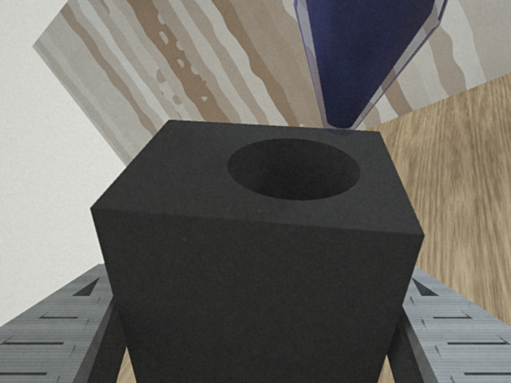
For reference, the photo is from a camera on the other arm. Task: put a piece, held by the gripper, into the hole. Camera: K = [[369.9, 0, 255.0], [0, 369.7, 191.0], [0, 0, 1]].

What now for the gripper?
Swing the piece's rear end 4° left and 4° away from the camera, pivoting on its tip. Move the piece 0.55 cm left. Then push it straight in.
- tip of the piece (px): (338, 128)
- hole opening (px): (293, 164)
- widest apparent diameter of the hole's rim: 133 px
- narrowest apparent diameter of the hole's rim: 61 px
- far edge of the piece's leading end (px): (338, 122)
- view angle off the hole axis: 63°
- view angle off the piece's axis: 65°
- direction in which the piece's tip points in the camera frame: [-0.07, 0.81, 0.59]

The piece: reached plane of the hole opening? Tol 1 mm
no
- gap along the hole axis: 0.61 cm
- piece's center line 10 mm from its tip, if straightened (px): (349, 45)
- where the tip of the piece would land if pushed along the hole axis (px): (332, 170)
